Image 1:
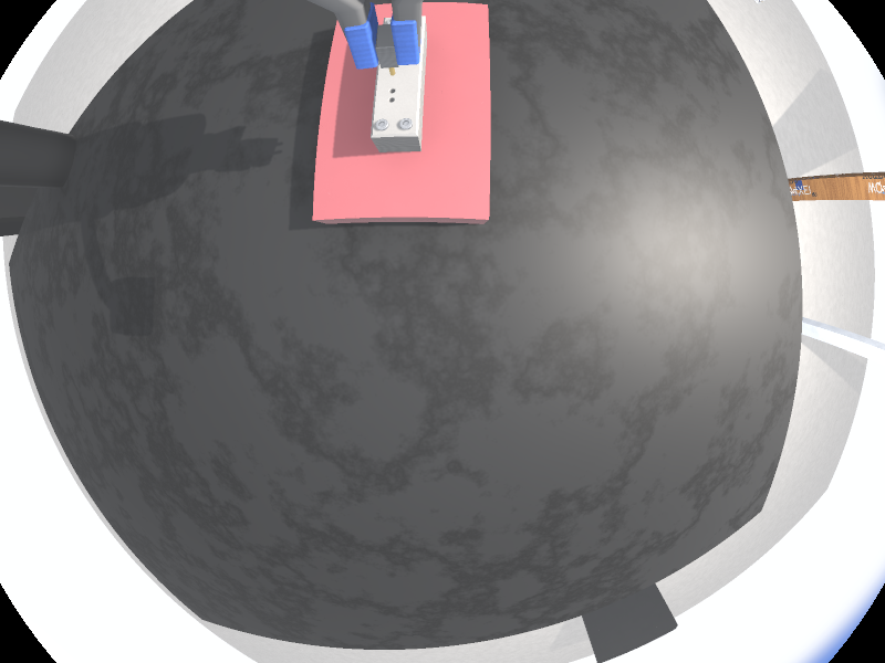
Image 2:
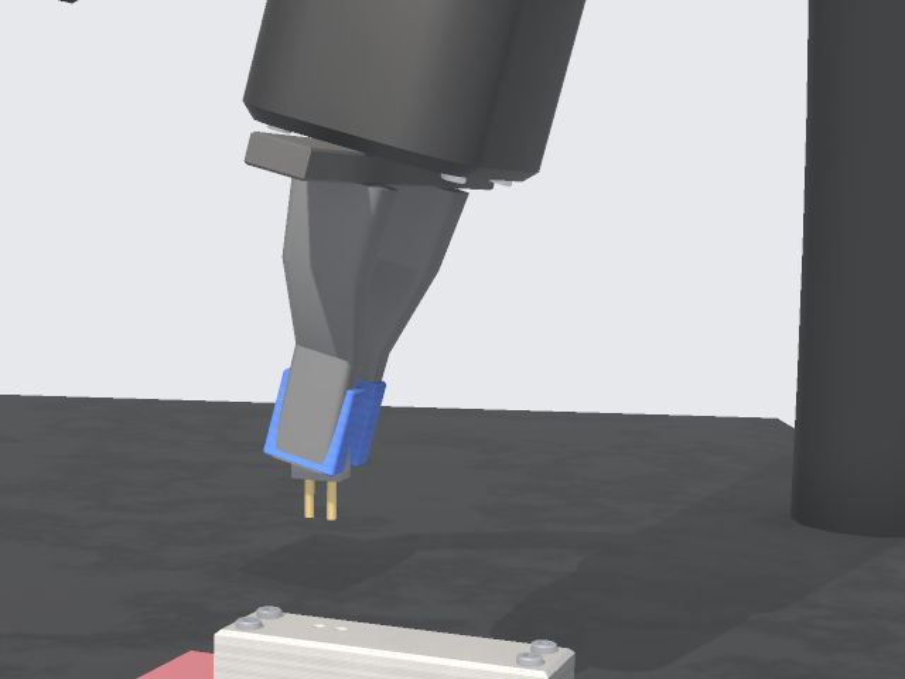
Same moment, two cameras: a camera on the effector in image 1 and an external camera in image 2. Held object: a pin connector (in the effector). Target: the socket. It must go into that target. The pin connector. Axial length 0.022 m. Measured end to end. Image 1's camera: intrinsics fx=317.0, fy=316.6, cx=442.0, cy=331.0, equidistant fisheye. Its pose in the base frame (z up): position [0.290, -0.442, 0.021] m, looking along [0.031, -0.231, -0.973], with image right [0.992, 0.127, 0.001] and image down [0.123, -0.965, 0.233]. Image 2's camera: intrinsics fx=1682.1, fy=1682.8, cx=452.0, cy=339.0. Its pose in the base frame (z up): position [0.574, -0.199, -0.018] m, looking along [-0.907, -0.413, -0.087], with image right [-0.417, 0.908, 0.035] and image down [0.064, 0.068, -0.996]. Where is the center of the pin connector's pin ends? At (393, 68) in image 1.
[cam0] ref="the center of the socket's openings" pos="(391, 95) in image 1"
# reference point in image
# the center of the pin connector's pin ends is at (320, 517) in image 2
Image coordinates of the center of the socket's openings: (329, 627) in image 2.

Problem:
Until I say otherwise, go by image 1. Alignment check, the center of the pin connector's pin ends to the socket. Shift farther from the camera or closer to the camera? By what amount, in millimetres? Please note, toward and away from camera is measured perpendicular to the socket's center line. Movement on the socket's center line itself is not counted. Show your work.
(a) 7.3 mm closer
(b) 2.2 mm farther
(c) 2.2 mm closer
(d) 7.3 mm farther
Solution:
Image 1: leading end at (393, 68), socket at (391, 95)
Image 2: leading end at (320, 517), socket at (329, 627)
Let g be the gap along the axis, d the offset away from image 1's camera, and s the offset to the right in image 1
s ≈ 3.6 mm
In image 1 it looks 10.6 mm out along the axis: 0.51 g + 0.86 d - 0.02 s = 10.6
In image 2 it looks 23.1 mm out along the axis: 0.97 g - 0.03 d - 0.25 s = 23.1
Solving: g = 24.7 mm, d = -2.2 mm
=> b
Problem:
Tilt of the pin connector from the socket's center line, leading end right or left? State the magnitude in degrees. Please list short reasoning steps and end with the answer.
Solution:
Leading end at (393, 68)
20 mm back along its center line: (386, 38)
If it were straight, that would be at (384, 38)
The difference has a component of 1.9 px right
At about 3.15 px/mm, that's 1.9 / 3.15 = 0.6 mm
Its top leans asin(0.6 / 20) = 2° that way, so its leading end points left
=> 2° left
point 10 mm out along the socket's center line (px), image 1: (388, 84)
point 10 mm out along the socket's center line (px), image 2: (331, 582)
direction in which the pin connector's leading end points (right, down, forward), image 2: [-0.02, 0.99, 0.12]
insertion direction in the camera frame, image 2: [-0.04, 1.00, 0.09]
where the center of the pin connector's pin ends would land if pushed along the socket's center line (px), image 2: (317, 631)
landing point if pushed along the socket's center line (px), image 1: (400, 96)
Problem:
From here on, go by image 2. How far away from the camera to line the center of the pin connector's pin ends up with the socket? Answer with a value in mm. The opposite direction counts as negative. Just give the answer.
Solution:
3.4
